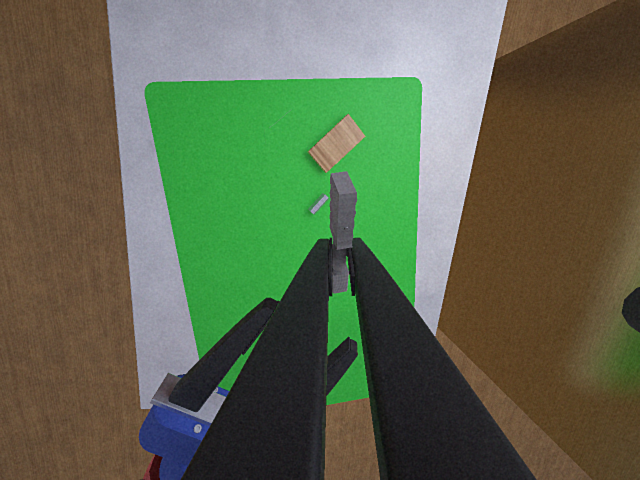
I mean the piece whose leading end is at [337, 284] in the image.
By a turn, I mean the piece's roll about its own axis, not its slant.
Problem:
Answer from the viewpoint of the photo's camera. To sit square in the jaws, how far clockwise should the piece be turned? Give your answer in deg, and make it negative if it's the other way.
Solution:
12

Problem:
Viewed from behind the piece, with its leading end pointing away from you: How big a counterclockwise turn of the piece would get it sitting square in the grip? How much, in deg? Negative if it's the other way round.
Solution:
-12

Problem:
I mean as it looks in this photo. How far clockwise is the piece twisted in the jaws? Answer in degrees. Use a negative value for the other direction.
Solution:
-12
